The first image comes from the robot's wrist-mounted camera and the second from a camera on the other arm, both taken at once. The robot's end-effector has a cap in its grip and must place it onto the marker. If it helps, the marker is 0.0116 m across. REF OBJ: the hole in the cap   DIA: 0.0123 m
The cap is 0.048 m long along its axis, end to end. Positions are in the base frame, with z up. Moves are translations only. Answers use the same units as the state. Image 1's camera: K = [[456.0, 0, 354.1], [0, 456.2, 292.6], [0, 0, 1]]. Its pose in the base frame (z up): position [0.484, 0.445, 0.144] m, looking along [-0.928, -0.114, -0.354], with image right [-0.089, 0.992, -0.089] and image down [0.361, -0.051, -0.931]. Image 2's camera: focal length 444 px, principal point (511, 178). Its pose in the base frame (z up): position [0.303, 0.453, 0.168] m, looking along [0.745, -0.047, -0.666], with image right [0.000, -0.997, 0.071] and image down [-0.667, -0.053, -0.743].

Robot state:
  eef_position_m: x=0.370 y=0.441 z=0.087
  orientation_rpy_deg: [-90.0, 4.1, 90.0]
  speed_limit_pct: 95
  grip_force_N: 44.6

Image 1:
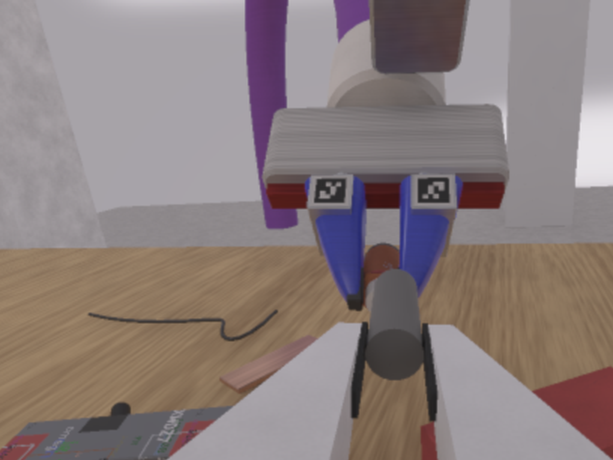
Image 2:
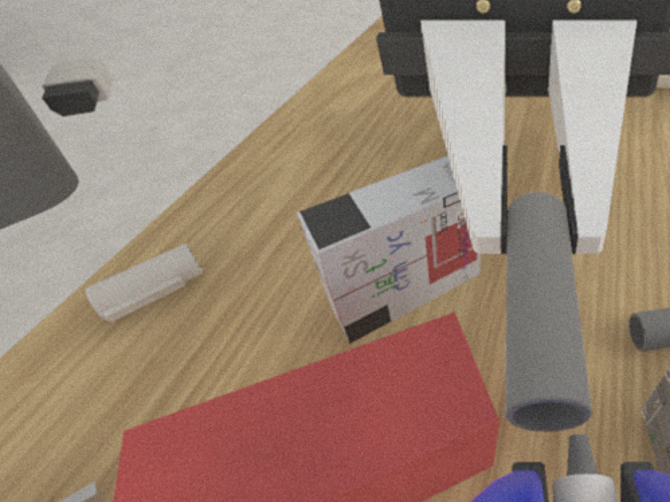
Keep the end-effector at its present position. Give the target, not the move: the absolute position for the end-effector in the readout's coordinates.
x=0.370 y=0.441 z=0.087

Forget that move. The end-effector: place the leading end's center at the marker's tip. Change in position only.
x=0.000 y=-0.007 z=-0.008
